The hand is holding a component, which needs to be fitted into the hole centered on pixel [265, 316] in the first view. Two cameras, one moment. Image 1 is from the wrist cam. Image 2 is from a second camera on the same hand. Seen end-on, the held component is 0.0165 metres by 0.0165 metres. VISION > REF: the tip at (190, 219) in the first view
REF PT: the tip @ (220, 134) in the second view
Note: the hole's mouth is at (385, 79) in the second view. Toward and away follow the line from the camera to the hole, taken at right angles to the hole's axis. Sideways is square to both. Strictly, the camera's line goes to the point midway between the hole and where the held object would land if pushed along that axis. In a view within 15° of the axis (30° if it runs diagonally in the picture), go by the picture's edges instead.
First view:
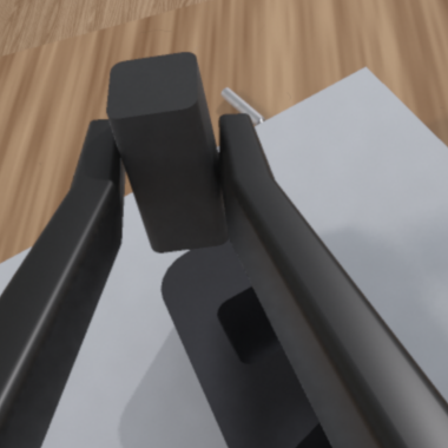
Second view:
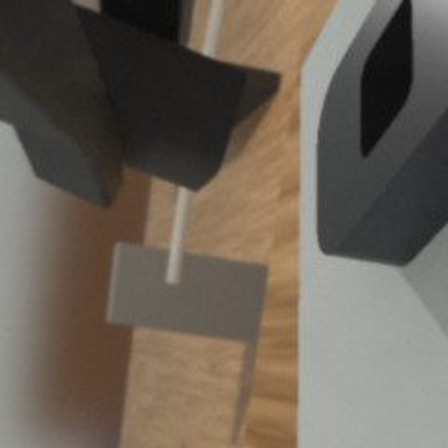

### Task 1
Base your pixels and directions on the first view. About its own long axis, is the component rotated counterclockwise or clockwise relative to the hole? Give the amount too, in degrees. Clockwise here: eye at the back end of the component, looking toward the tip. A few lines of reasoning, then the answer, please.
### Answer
Across its tip, its midline runs from (151, 224) to (229, 213)
Matched to the hole, that would run from (153, 234) to (226, 204)
So it's rolled about 20° clockwise
=> clockwise, 20 degrees
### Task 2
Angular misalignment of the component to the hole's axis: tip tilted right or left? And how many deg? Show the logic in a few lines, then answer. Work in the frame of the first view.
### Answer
Tip at (190, 219)
30 mm back along its center line: (160, 113)
If it were straight, that would be at (134, 116)
The difference has a component of 24.4 px right
At about 5.34 px/mm, that's 24.4 / 5.34 = 4.6 mm
Its back end leans asin(4.6 / 30) = 9° that way, so its tip points left
=> left, 9 degrees
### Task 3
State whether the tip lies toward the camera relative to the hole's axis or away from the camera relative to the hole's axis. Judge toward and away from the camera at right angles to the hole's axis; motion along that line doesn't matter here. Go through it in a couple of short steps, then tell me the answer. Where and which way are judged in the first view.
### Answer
The first view: tip at (190, 219), hole at (265, 316)
The second view: tip at (220, 134), hole at (385, 79)
Let g be the gap along the axis, d the offset away from the first view's camera, and s the offset to the right in the first view
s ≈ -4.5 mm
In the first view it looks 24.8 mm out along the axis: 0.63 g + 0.78 d + 0.01 s = 24.8
In the second view it looks 23.5 mm out along the axis: 0.94 g + 0.26 d + 0.22 s = 23.5
Solving: g = 22.2 mm, d = 13.9 mm
=> away
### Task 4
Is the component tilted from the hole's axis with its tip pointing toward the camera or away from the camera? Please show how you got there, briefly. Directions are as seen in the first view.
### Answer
If it were straight, the component would be seen about 47° from end-on
It's seen about 43° from end-on
Its back end leans 47 - 43 = 4° toward the camera, so its tip points away from the camera
=> away
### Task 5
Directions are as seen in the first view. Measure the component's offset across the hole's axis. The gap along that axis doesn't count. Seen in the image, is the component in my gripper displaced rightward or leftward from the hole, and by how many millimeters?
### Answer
Leftward, 4.5 mm
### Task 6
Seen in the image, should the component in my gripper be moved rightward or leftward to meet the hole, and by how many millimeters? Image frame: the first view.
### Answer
Rightward, 4.5 mm
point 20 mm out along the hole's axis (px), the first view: (235, 258)
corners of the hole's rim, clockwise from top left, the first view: (212, 307), (285, 267), (322, 325), (243, 370)
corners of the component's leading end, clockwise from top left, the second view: (250, 66), (220, 172), (193, 195), (220, 99)
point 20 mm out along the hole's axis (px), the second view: (261, 54)
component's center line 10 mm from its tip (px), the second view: (162, 112)
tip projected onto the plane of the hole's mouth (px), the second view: (348, 158)
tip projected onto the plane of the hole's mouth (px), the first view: (224, 282)
